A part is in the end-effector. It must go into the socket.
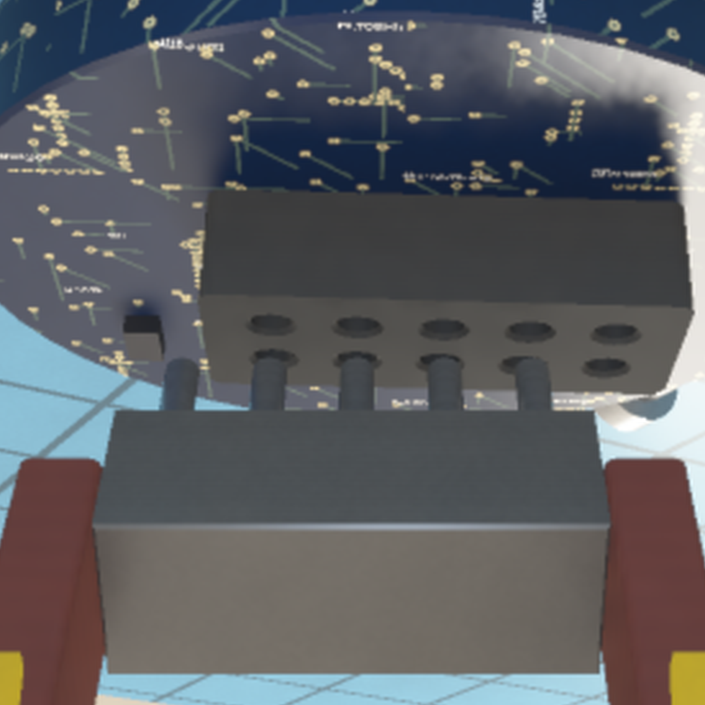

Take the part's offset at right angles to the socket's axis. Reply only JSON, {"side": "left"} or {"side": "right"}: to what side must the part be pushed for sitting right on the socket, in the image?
{"side": "right"}

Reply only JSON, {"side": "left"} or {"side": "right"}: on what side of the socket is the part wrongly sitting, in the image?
{"side": "left"}

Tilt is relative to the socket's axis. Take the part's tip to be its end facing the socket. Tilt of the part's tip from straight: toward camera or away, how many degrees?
Away, 26.3°

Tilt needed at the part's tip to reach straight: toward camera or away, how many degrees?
Toward, 26.3°

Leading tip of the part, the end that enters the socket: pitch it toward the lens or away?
Toward the lens

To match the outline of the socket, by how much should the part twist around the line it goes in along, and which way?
Clockwise, 1.5°.

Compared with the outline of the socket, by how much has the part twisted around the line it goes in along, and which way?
Anticlockwise, 1.5°.

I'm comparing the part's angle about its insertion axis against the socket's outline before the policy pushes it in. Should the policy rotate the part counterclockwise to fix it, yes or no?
No.
